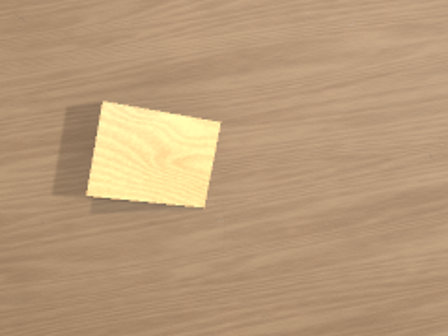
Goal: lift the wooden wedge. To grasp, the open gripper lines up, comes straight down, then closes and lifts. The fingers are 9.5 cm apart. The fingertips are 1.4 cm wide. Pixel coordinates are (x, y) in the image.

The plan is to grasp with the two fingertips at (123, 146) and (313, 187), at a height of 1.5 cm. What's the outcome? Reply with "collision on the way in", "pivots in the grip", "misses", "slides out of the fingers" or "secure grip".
collision on the way in
